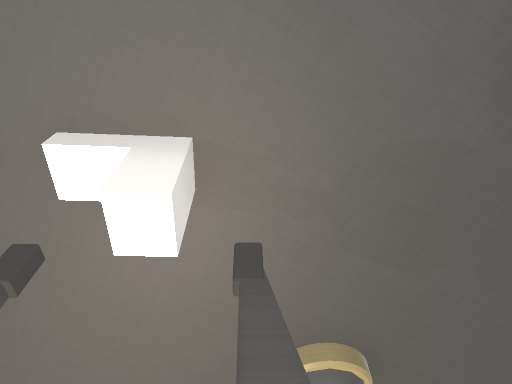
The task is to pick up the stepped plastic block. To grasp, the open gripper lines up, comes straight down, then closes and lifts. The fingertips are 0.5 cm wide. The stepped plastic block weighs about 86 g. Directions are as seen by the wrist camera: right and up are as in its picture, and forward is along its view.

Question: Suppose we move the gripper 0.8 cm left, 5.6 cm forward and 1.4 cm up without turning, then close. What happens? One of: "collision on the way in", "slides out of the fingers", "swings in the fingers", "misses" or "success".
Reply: success

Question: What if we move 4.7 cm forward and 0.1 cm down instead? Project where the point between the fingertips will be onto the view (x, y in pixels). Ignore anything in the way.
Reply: (172, 236)

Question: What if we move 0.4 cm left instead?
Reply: (127, 251)

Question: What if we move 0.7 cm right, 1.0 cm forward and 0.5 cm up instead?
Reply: (167, 234)

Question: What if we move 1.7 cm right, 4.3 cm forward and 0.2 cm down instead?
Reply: (205, 239)

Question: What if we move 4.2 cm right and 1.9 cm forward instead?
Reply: (255, 243)

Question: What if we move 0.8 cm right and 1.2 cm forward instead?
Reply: (169, 245)
